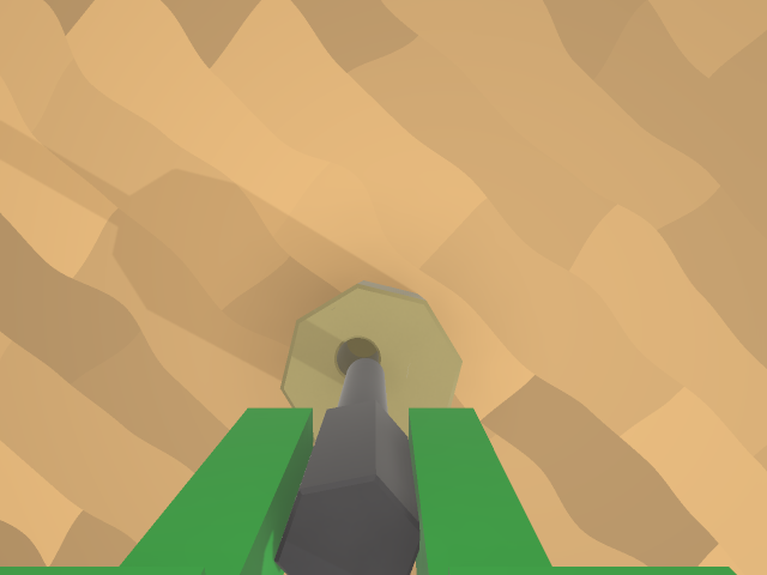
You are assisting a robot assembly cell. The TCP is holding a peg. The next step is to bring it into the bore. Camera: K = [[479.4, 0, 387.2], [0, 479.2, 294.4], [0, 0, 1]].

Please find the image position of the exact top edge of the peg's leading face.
(365, 360)

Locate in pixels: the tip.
(365, 376)

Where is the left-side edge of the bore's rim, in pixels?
(336, 359)

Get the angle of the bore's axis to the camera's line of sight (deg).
11

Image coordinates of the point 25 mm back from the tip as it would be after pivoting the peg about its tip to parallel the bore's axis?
(360, 400)

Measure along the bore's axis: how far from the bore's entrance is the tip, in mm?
Can't tell exactly from nearly end-on: roughly 0 to 11 mm. A side view would help.

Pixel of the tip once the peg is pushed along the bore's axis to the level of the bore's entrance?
(365, 376)

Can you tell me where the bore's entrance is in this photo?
(357, 359)

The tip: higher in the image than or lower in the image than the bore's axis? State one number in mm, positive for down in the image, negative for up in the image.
5.0

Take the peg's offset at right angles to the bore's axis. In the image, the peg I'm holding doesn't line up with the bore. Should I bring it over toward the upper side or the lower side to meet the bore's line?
upper

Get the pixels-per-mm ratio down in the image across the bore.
3.5

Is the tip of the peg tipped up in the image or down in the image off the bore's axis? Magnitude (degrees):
0 degrees

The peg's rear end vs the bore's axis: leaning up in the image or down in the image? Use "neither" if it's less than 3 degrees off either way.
neither

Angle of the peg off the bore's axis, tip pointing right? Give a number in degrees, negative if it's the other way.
-1

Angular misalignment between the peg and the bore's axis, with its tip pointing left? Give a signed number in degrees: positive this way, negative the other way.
1
